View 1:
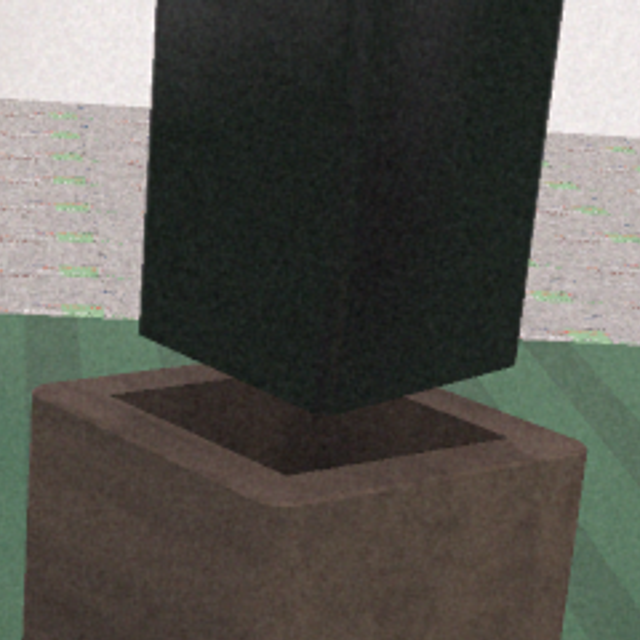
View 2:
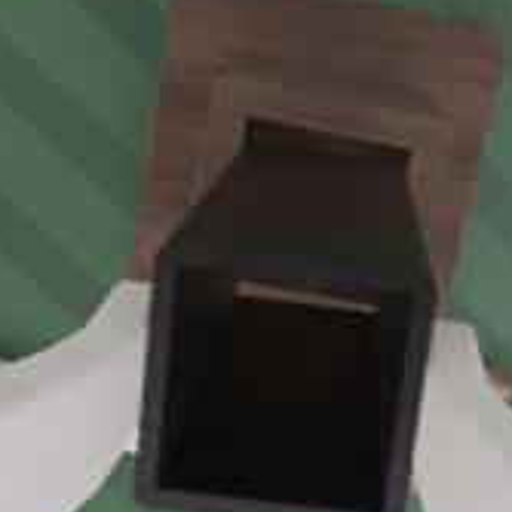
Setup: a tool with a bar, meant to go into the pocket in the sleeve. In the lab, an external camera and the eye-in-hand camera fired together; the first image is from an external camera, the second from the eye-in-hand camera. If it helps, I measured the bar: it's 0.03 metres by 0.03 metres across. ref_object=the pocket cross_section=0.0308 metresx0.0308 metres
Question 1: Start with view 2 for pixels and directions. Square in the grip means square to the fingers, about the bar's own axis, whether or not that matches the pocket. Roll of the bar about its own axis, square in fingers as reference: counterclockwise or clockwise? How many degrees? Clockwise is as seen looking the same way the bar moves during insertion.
0.0 deg

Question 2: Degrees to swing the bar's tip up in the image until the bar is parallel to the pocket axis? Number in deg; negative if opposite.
3.9

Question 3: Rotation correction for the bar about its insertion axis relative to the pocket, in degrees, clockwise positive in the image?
+4.6

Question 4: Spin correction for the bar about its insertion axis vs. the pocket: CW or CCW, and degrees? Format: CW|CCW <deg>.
CW 4.6

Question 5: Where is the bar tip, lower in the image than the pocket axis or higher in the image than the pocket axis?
lower

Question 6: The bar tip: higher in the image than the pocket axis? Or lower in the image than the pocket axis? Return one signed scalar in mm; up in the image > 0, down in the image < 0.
-2

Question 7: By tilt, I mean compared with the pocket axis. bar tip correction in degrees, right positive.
-2.9

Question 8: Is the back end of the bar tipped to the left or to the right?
left
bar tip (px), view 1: [326, 347]
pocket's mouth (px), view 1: [307, 416]
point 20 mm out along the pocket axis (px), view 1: [323, 231]
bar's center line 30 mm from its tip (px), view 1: [353, 65]
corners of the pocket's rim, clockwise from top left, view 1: [108, 394], [324, 365], [509, 437], [286, 476]
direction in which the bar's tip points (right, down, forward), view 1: [-0.07, 0.89, 0.45]
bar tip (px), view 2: [314, 235]
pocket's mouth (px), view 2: [313, 213]
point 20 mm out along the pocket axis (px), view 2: [315, 240]
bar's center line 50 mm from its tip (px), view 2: [301, 298]
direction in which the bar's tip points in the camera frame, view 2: [0.00, -0.23, 0.97]
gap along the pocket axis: 7 mm
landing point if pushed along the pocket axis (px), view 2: [313, 226]
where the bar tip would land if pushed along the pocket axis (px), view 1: [320, 412]

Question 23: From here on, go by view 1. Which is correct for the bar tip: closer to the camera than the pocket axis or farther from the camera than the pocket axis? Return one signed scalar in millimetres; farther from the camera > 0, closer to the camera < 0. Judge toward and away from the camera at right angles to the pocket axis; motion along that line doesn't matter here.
2
